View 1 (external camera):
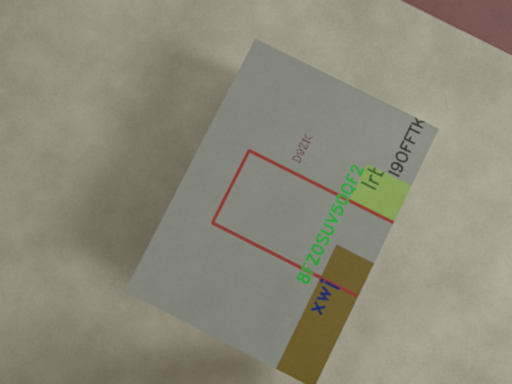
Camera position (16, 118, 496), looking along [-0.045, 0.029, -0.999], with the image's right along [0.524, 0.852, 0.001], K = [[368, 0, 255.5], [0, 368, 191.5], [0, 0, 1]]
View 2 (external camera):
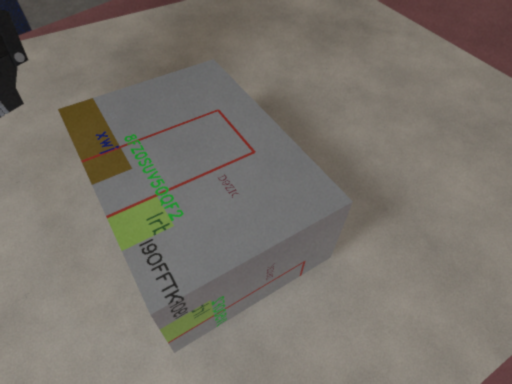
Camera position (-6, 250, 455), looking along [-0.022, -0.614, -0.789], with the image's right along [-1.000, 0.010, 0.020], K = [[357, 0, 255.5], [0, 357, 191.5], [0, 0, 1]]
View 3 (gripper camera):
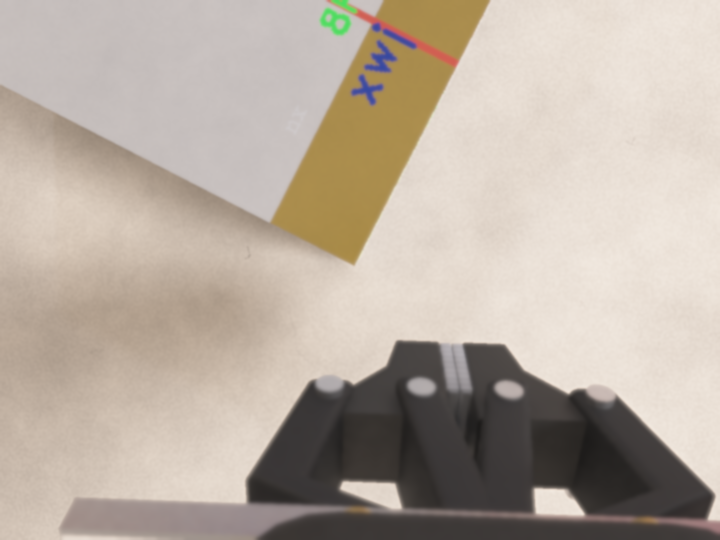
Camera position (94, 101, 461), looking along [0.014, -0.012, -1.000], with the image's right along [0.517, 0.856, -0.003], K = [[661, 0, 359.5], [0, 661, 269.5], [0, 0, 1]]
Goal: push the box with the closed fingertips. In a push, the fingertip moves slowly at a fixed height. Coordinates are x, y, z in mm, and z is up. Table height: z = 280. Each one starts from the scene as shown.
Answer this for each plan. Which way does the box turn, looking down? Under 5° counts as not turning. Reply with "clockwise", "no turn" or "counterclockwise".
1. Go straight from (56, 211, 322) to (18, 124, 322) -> counterclockwise
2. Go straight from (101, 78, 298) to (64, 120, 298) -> counterclockwise
